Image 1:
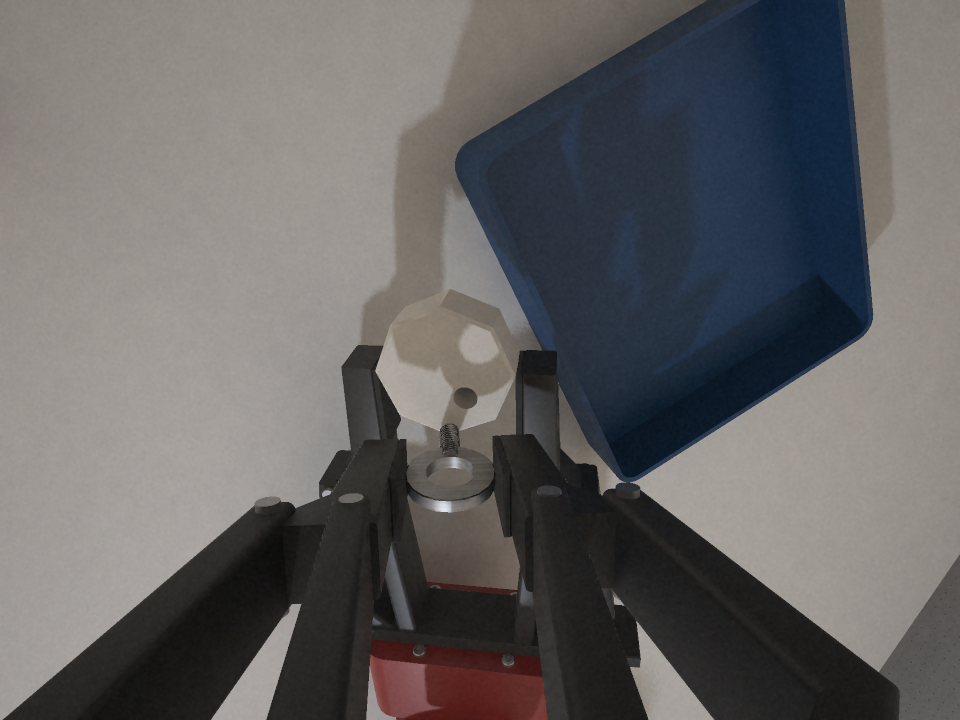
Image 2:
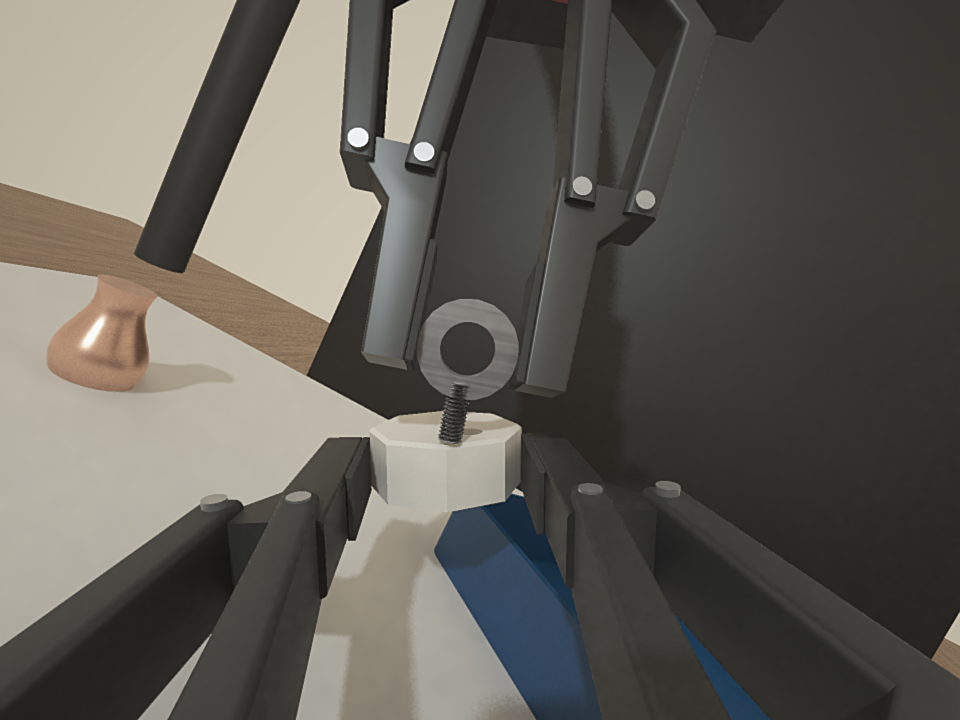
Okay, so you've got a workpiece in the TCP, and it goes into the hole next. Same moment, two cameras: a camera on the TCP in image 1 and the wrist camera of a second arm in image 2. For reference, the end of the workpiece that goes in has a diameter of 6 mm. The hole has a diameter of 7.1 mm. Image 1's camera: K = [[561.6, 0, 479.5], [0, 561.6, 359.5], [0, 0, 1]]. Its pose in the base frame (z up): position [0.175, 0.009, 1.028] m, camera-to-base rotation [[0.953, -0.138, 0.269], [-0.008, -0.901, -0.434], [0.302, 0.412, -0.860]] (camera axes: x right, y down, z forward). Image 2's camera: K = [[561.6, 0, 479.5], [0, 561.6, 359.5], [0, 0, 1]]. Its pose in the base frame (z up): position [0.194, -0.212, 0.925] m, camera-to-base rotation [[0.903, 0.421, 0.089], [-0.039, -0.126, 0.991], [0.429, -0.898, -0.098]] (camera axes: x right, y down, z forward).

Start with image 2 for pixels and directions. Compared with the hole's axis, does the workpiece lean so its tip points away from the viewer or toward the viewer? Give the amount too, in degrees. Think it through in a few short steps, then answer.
If it were straight, the workpiece would be seen about 75° from end-on
It's seen about 75° from end-on
Its rear end leans 75 - 75 = 0°
Final answer: 0 deg
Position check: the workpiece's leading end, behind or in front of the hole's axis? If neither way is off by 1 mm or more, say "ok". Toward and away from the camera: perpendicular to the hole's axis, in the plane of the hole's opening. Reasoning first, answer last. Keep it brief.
Image 2: tip at (449, 440), hole at (469, 431)
Image 1: tip at (449, 431), hole at (465, 398)
Let g be the gap along the axis, d the offset away from image 2's camera, and s the offset to the right in image 2
s ≈ -4.9 mm
In image 2 it looks -2.0 mm out along the axis: 0.97 g + 0.24 d = -2.0
In image 1 it looks 10.8 mm out along the axis: 0.51 g - 0.82 d - 0.26 s = 10.8
Solving: g = 0.7 mm, d = -11.2 mm
Final answer: in front
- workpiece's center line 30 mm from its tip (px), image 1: (451, 496)
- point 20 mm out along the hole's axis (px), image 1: (452, 436)
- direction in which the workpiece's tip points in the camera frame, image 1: [-0.06, -0.42, 0.90]
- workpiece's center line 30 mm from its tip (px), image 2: (474, 315)
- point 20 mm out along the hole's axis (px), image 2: (468, 354)
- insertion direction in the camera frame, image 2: [0.01, 0.99, 0.12]
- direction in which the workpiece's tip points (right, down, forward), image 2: [-0.20, 0.97, 0.10]
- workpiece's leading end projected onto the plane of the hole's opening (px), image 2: (449, 443)
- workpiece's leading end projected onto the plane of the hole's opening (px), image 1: (449, 430)
